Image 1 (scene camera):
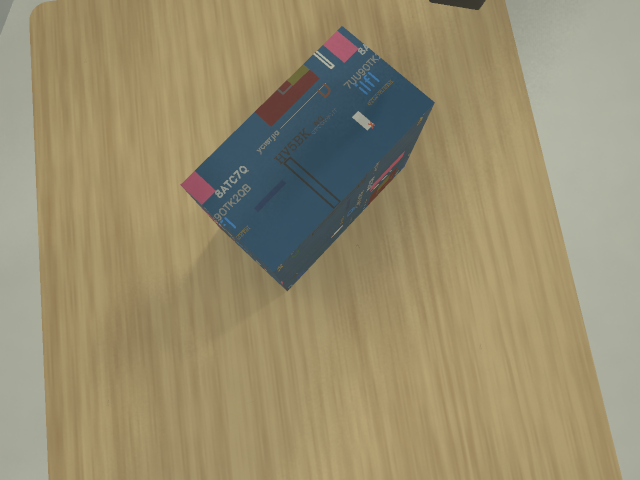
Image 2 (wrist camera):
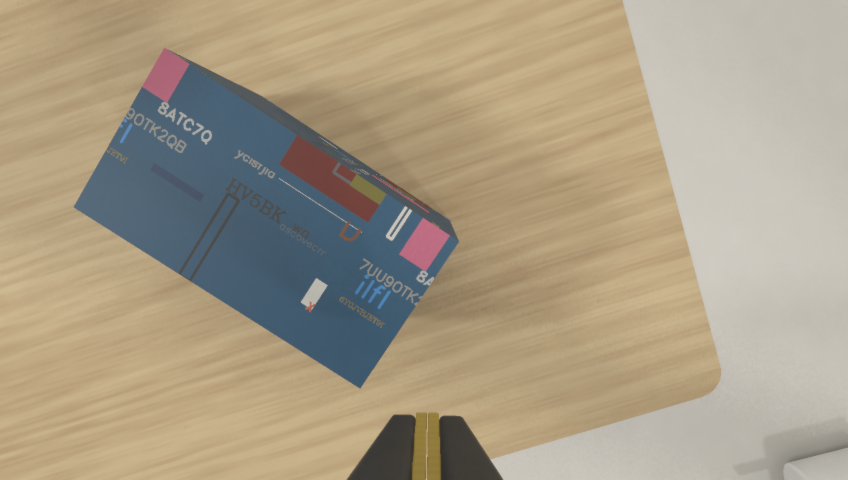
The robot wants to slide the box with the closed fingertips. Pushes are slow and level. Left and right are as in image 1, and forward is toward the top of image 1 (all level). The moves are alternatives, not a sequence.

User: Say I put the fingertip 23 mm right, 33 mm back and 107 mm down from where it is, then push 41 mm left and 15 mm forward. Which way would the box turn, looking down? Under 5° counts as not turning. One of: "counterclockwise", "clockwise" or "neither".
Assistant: counterclockwise

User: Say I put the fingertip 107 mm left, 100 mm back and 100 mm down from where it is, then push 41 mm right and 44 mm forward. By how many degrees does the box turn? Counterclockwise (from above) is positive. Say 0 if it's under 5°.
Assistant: 0

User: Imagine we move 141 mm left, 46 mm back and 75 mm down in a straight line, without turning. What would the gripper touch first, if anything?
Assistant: The box

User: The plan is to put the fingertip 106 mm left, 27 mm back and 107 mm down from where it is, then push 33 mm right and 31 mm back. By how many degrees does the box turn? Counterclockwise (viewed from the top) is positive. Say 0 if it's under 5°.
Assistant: 31

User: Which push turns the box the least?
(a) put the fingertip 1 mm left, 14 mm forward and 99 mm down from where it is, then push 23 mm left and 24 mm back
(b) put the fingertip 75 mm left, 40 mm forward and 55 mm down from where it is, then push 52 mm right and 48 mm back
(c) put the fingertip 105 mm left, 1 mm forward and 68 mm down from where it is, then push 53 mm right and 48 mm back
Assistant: (a)

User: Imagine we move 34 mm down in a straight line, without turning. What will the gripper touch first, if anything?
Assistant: Nothing

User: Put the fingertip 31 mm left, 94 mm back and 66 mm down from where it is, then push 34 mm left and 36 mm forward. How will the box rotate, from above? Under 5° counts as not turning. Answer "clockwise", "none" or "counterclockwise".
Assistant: clockwise

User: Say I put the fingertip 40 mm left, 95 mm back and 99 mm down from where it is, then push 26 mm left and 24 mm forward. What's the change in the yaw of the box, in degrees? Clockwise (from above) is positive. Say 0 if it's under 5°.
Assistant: 30

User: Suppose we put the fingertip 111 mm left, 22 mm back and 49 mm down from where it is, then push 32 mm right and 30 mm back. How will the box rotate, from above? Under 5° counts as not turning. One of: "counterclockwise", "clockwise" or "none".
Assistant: counterclockwise

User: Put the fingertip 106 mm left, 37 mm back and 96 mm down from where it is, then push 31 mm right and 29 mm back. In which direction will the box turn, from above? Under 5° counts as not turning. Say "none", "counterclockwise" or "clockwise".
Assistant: counterclockwise

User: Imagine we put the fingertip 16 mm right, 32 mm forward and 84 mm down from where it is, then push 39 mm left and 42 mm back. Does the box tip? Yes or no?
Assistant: No
